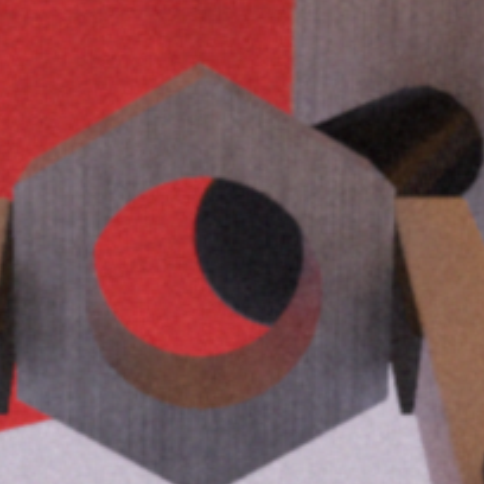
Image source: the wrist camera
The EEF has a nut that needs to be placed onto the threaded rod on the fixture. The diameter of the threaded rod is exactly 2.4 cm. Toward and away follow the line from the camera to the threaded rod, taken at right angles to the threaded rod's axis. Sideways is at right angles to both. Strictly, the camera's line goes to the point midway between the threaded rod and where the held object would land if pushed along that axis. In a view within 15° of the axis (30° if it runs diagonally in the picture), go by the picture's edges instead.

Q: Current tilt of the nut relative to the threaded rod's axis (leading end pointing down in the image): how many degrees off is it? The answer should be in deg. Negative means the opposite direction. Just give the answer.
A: -11
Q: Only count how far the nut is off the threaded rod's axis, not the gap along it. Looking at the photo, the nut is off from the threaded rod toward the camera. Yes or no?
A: No
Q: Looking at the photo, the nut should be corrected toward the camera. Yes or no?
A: Yes
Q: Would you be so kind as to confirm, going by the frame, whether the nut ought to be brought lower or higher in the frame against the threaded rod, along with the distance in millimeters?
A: Lower, 3 mm
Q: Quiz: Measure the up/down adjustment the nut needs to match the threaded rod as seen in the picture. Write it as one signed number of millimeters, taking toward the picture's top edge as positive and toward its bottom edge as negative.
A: -3 mm
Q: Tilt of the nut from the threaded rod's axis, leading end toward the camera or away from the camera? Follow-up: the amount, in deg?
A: 17° away
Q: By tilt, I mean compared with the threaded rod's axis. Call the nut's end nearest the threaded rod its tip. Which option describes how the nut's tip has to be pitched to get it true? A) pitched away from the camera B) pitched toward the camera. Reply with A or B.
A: B
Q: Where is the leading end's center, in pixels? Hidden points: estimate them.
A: (199, 254)
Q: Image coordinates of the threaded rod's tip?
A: (278, 240)
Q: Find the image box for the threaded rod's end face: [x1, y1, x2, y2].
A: [196, 154, 363, 325]
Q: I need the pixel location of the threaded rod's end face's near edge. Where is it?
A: (350, 197)
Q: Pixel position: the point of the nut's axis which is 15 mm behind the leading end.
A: (201, 283)
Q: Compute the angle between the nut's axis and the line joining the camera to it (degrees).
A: 12
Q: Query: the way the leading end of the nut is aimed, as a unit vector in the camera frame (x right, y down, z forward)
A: [0.00, -0.19, 0.98]
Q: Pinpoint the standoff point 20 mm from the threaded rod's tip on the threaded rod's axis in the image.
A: (228, 272)
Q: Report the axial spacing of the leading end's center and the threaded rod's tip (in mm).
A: 15
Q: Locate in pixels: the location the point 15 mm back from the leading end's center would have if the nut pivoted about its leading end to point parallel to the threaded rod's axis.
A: (152, 281)
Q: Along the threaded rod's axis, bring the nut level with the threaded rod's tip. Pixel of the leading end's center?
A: (239, 231)
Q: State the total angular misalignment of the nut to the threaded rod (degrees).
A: 20
